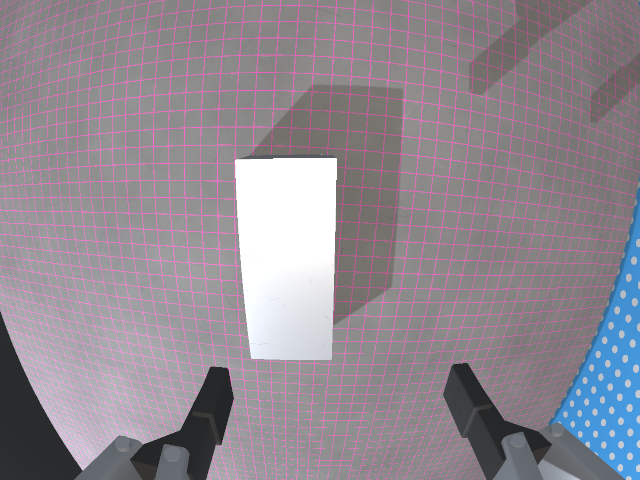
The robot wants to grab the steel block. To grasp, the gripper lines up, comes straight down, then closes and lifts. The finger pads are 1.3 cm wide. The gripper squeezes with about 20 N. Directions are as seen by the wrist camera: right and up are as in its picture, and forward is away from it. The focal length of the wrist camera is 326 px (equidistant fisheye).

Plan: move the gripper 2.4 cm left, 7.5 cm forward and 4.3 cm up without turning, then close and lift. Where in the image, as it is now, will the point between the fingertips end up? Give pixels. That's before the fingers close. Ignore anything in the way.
(290, 253)

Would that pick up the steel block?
Yes

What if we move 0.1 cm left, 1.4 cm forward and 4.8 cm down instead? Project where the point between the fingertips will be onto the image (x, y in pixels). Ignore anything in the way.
(334, 466)

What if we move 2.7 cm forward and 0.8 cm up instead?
(338, 341)

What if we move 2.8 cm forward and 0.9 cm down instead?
(337, 378)

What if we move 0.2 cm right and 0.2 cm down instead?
(348, 391)

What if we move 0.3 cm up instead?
(342, 380)

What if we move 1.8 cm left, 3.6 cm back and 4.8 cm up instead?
(268, 251)

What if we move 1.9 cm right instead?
(396, 384)
